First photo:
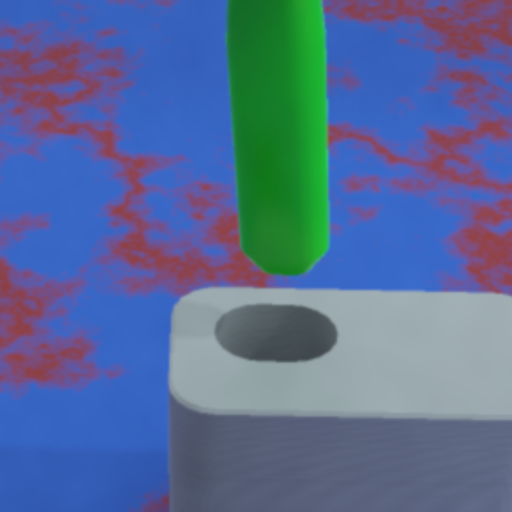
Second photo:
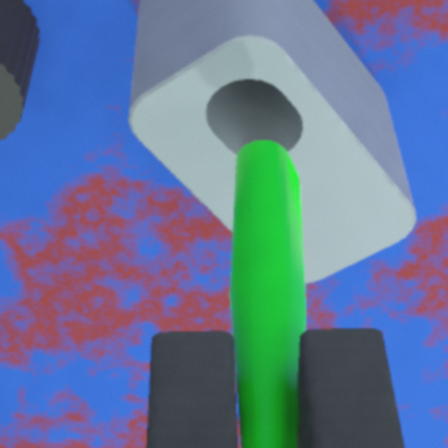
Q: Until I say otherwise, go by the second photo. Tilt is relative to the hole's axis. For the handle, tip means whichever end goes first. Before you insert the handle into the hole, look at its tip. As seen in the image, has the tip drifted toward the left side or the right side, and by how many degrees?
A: The right side, 3 degrees
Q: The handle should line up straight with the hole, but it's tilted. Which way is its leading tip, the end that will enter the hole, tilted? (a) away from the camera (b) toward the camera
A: a
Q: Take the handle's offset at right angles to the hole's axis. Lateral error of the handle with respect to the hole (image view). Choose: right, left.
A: Right
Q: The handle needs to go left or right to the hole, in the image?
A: Left
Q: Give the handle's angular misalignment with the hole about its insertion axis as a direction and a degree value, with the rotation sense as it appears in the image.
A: clockwise 13 deg
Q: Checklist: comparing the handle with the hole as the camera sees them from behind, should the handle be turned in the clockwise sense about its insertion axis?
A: No
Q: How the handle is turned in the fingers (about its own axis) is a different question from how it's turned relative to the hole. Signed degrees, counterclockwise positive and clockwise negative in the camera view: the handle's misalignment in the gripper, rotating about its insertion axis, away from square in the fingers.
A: 22°
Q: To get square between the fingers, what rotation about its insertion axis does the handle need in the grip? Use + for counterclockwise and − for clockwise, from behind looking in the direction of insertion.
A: -22°
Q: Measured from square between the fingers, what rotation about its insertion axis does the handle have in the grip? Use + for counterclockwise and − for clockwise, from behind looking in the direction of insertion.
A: 22°
